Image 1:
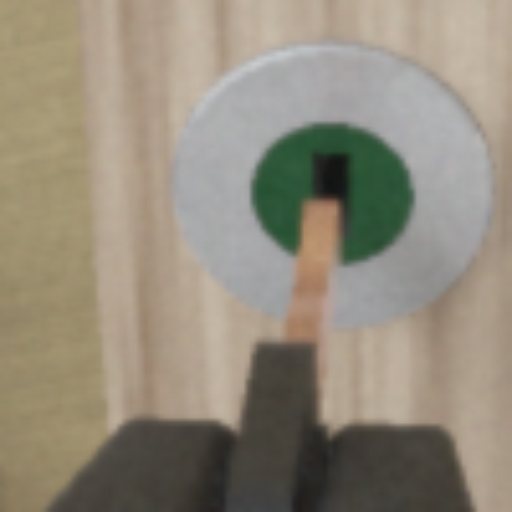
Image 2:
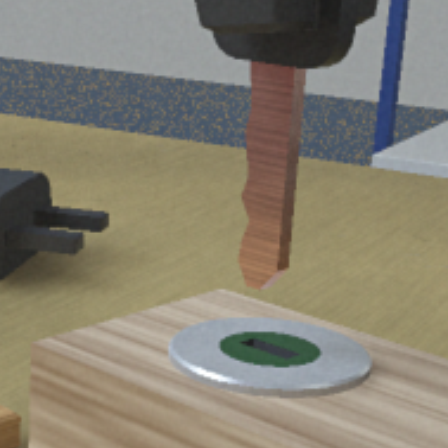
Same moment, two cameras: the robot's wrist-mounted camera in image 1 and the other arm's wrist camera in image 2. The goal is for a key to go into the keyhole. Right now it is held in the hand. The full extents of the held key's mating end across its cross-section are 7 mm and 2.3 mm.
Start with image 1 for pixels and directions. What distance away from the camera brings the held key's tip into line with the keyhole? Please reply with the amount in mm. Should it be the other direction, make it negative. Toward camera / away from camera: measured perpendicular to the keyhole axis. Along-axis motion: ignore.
3

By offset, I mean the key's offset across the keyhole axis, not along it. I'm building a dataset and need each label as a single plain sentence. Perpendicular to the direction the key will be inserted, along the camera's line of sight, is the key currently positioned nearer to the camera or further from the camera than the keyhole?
It is positioned nearer to the camera.

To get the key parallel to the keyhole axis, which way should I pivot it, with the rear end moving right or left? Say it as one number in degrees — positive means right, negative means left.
0
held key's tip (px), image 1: [325, 214]
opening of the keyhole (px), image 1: [332, 195]
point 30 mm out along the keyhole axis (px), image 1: [300, 423]
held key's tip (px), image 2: [258, 286]
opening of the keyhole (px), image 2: [269, 348]
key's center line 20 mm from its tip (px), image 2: [271, 129]
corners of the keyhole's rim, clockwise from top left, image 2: [239, 343], [253, 338], [301, 354], [286, 359]
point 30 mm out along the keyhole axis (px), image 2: [290, 113]
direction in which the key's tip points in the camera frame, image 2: [-0.04, 0.94, 0.34]
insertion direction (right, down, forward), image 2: [-0.04, 0.94, 0.34]
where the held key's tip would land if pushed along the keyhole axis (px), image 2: [254, 343]
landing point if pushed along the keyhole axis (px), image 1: [332, 166]
